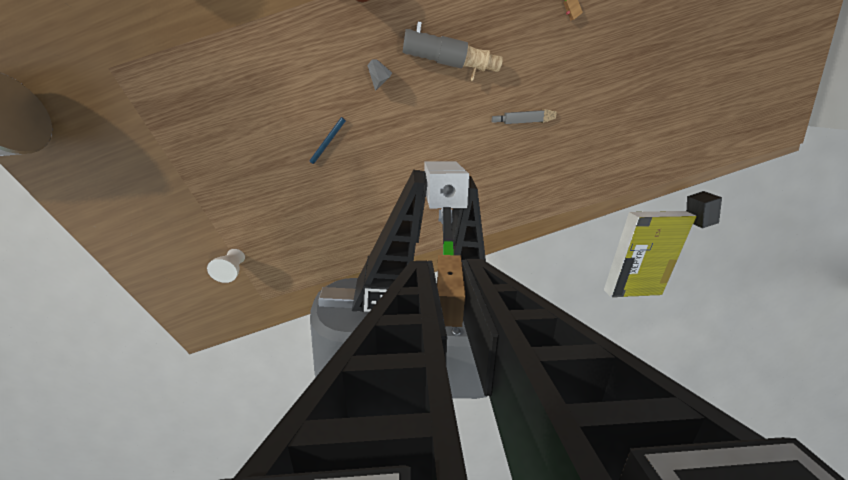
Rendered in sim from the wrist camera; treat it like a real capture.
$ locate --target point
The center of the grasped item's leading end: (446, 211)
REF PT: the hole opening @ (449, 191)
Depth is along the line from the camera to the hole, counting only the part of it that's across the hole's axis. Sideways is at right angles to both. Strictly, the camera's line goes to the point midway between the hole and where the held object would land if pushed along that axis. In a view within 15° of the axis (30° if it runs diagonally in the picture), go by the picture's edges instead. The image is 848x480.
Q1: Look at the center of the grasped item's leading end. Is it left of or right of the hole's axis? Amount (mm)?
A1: Left, 4.3 mm
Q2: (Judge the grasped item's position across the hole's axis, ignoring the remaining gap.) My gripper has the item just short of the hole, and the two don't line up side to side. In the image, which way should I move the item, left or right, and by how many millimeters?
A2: Right, 4.3 mm
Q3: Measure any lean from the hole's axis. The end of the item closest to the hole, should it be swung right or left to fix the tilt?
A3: It should be swung left.
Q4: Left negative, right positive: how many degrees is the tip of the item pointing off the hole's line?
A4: 9°
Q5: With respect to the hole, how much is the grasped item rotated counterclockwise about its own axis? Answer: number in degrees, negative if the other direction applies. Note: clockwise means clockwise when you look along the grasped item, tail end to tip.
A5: 0
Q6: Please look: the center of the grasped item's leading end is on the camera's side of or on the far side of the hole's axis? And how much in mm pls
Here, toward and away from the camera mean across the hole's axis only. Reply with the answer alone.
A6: Far side, 6.0 mm
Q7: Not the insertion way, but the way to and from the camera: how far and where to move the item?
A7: 6.0 mm closer to the camera
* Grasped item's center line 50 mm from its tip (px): (449, 295)
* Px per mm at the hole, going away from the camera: 2.6
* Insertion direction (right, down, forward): [-0.08, -0.38, 0.92]
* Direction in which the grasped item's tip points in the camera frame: [0.03, -0.48, 0.88]
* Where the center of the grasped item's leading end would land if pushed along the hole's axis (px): (445, 209)
